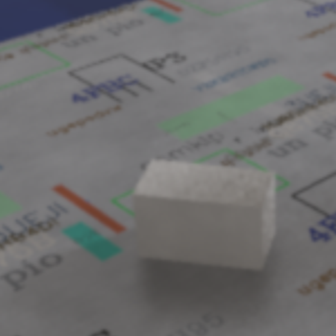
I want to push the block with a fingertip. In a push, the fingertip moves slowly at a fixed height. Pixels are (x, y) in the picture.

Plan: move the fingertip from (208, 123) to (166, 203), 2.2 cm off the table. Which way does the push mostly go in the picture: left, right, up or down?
down

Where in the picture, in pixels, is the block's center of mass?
(206, 214)

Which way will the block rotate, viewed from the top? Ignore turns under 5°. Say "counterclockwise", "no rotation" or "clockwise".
counterclockwise
